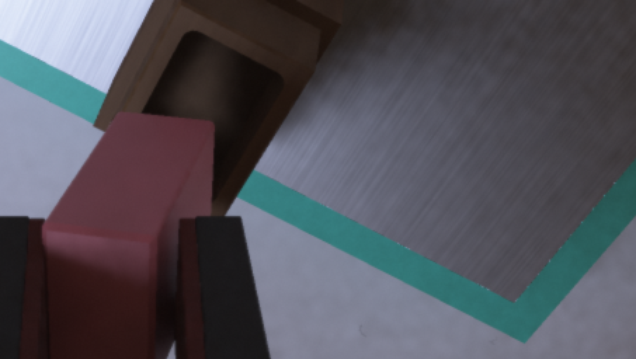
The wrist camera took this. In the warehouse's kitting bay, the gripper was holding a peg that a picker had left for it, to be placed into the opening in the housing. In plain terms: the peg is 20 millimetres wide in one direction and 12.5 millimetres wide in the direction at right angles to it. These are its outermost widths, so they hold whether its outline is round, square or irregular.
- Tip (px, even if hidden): [164, 186]
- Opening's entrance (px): [199, 120]
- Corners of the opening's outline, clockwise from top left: [188, 25], [289, 78], [209, 208], [115, 160]
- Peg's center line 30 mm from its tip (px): [102, 303]
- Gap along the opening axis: 9.3 mm
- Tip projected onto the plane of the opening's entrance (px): [175, 153]
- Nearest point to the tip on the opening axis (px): [190, 153]
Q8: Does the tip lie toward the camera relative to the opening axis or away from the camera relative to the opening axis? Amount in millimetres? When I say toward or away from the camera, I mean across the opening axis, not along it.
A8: Away, 5.6 mm
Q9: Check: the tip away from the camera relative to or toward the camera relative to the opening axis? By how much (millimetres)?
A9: Away, 5.6 mm
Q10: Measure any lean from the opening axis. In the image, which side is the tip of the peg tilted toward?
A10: Right
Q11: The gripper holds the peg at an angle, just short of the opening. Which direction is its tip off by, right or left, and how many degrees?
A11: Right, 5 degrees
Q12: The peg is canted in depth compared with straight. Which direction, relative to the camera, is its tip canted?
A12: Away from the camera
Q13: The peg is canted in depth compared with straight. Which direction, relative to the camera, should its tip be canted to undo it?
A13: Toward the camera
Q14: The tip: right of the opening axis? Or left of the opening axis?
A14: Left
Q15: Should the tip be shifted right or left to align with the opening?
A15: Right
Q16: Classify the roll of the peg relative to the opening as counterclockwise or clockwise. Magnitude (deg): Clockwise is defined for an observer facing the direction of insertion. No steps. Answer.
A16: Counterclockwise, 26 deg
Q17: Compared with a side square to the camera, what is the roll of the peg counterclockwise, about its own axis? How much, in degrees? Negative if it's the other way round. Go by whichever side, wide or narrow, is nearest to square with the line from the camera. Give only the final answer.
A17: 24
